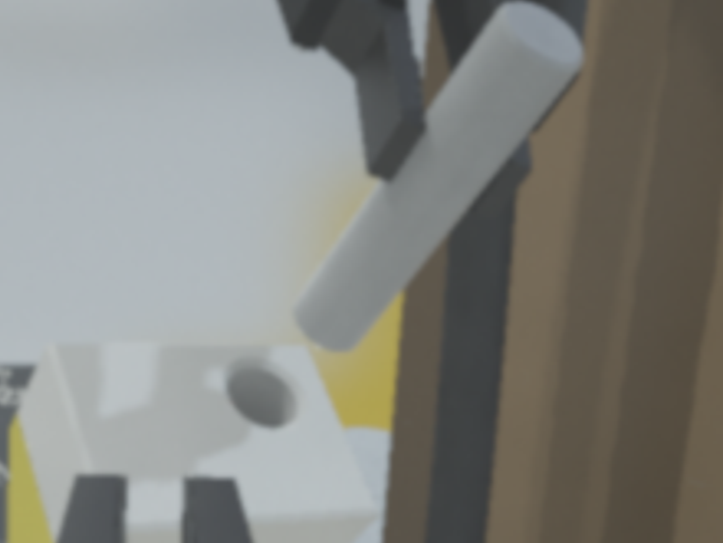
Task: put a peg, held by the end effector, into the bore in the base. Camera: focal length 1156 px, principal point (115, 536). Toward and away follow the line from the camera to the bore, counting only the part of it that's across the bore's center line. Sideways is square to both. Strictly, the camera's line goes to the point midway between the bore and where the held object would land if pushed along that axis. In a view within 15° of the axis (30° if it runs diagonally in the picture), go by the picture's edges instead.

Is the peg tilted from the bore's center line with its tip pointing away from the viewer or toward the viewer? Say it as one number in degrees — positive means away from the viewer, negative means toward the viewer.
0

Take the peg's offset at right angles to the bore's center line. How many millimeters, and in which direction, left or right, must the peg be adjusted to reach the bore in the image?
3 mm, left

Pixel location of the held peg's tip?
(325, 325)

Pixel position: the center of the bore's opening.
(265, 393)

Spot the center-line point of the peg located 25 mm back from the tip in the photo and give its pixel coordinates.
(374, 259)

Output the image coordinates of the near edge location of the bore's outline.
(249, 415)

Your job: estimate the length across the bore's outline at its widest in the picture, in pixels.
78 px

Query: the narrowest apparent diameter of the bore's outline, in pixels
53 px

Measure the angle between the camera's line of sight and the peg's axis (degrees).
52 degrees

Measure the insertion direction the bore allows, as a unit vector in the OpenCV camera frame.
[-0.32, 0.52, 0.79]

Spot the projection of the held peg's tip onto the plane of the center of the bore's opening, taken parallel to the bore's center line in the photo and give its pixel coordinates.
(271, 401)
